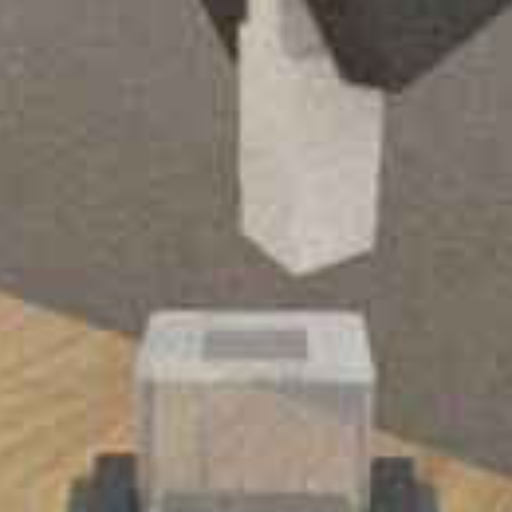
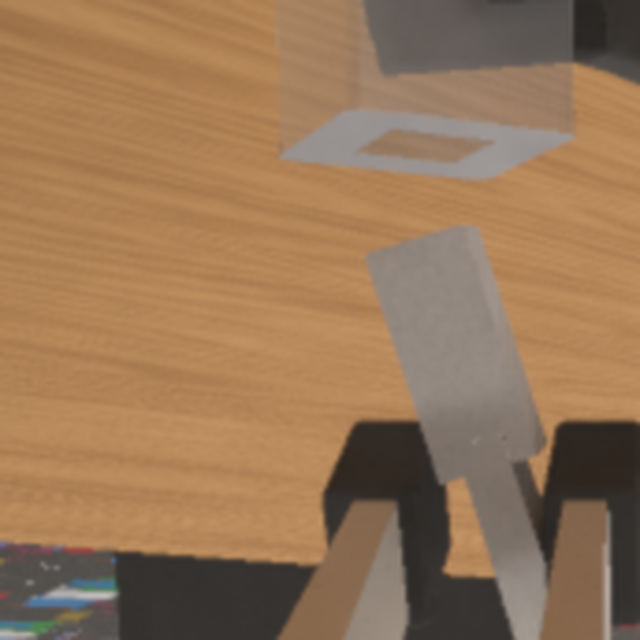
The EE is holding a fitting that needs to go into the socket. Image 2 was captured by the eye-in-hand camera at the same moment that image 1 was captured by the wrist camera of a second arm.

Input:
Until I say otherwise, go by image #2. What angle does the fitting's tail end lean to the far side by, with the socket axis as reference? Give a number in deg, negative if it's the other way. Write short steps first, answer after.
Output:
If it were straight, the fitting would be seen about 80° from end-on
It's seen about 87° from end-on
Its tail end leans 87 - 80 = 7° to the far side, so its tip points to the near side
=> 7
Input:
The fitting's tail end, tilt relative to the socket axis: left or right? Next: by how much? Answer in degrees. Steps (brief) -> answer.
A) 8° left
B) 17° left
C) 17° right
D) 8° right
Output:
Tip at [422, 239]
30 mm back along its center line: [521, 541]
If it were straight, that would be at [426, 560]
The difference has a component of 96.5 px right
At about 10.75 px/mm, that's 96.5 / 10.75 = 9.0 mm
Its tail end leans asin(9.0 / 30) = 17° that way, so its tip points left
=> C
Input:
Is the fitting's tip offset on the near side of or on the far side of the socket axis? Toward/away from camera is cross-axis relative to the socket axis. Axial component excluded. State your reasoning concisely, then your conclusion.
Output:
Image #2: tip at [422, 239], socket at [424, 147]
Image #1: tip at [307, 241], socket at [255, 344]
Let g be the gap along the axis, d the offset away from image #2's camera, and s the offset to the right in image #2
s ≈ -0.3 mm
In image #2 it looks 8.4 mm out along the axis: 0.97 g + 0.23 d = 8.4
In image #1 it looks 5.0 mm across the axis (right is positive): -0.93 d + 0.36 s = 5.0
Solving: g = 10.0 mm, d = -5.5 mm
=> Near side
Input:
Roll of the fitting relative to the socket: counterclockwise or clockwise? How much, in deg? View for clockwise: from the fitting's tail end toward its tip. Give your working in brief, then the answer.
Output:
Across its tip, its midline runs from [376, 253] to [467, 225]
Matched to the socket, that would run from [378, 251] to [464, 227]
So it's rolled about 33° counterclockwise
=> Counterclockwise, 33°
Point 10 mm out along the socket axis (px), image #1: [256, 246]
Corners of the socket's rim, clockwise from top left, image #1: [205, 328], [306, 329], [309, 361], [200, 359]
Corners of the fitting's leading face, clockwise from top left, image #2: [366, 253], [460, 224], [474, 225], [386, 253]
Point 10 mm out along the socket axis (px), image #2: [425, 249]
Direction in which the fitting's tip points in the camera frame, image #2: [-0.29, -0.95, -0.14]
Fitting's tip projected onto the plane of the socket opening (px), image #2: [420, 133]
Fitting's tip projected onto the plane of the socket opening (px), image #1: [305, 338]
